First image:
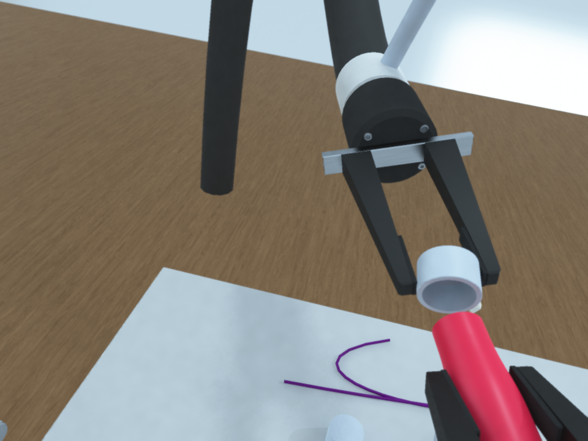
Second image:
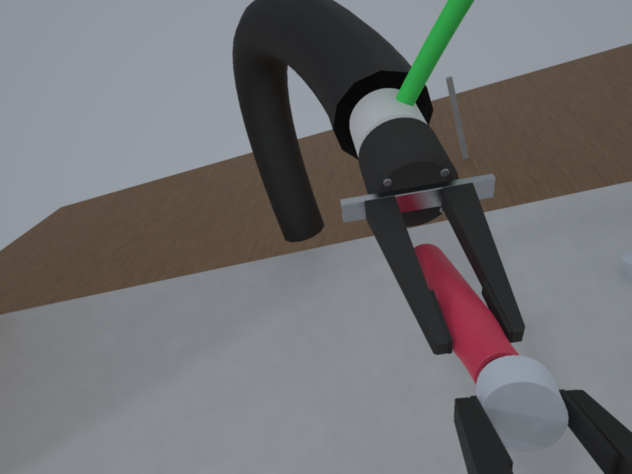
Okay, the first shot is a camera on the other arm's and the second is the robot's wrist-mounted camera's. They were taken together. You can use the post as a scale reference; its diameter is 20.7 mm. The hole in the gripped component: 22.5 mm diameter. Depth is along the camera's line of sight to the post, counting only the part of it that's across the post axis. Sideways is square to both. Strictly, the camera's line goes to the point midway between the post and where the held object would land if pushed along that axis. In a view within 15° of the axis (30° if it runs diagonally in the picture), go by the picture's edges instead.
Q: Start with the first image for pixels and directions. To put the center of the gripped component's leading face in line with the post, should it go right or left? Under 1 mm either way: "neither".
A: left

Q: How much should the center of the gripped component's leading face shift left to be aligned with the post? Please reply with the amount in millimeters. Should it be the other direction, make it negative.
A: 1.5

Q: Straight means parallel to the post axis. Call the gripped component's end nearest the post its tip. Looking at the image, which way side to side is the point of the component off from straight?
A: Left

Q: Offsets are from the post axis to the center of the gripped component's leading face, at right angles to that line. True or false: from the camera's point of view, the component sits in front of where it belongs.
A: True

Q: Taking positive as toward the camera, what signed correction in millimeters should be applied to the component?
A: -3.4 mm
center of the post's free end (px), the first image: (456, 326)
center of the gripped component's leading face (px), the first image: (448, 296)
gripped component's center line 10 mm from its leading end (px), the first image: (447, 277)
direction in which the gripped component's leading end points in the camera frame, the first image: [-0.20, 0.70, -0.68]
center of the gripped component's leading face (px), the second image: (515, 388)
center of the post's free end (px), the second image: (500, 375)
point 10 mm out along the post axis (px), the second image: (511, 390)
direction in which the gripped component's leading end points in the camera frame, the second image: [0.22, -0.28, 0.93]
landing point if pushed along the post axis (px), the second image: (500, 367)
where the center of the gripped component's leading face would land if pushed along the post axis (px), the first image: (458, 321)
